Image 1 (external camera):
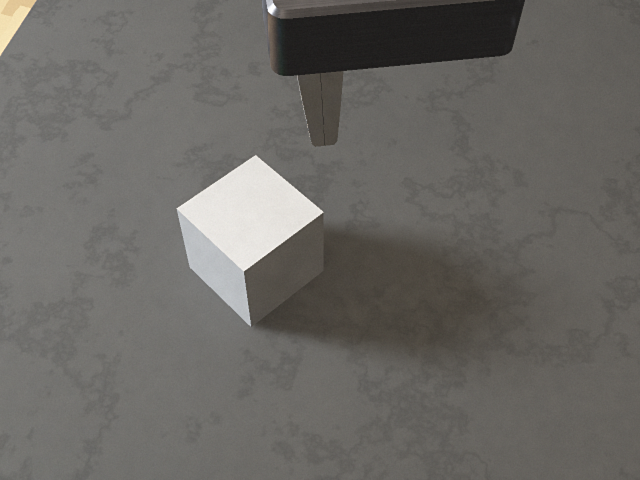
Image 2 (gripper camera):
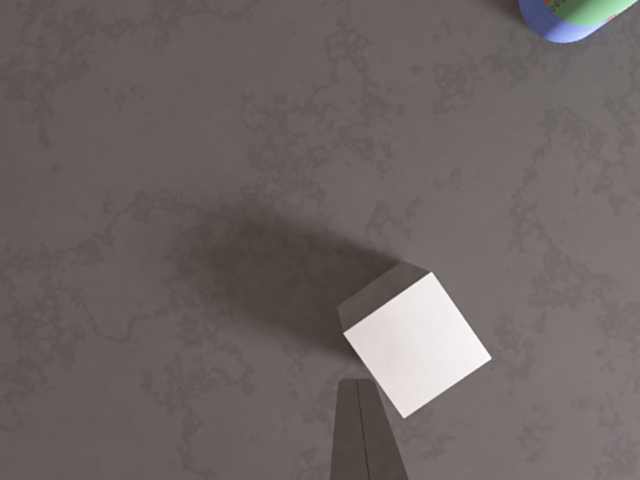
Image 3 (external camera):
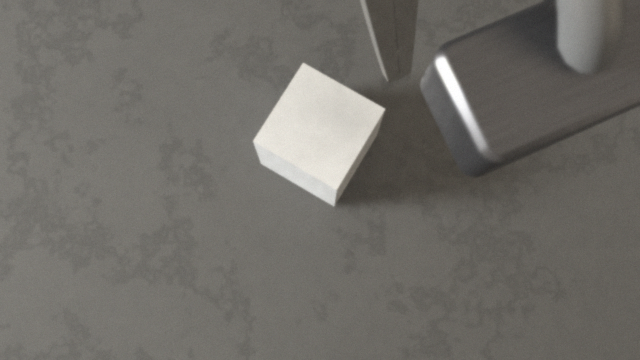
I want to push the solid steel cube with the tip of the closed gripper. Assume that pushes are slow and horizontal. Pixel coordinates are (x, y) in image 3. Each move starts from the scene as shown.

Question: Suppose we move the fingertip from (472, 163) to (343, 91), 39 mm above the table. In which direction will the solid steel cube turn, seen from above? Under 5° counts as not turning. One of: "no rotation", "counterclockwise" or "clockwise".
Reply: counterclockwise

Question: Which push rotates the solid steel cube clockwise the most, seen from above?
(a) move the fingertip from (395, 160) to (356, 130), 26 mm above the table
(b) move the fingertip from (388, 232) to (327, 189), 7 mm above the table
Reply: (b)

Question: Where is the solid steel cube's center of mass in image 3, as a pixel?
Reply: (319, 138)

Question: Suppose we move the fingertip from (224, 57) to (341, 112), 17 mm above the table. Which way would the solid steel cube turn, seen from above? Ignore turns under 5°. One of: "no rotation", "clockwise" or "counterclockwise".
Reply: clockwise

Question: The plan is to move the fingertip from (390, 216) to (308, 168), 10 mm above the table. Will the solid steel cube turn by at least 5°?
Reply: Yes.

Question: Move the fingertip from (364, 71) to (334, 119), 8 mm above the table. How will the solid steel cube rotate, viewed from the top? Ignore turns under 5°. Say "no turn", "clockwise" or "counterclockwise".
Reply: no turn

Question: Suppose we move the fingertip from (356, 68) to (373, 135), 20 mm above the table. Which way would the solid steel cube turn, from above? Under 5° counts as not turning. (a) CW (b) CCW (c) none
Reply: a
